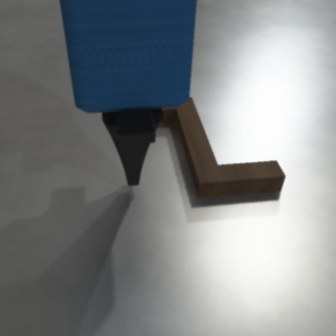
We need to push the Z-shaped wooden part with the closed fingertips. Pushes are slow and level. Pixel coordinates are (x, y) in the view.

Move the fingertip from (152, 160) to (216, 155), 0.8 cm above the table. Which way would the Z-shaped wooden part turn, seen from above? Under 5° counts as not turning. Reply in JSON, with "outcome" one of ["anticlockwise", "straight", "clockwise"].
{"outcome": "anticlockwise"}
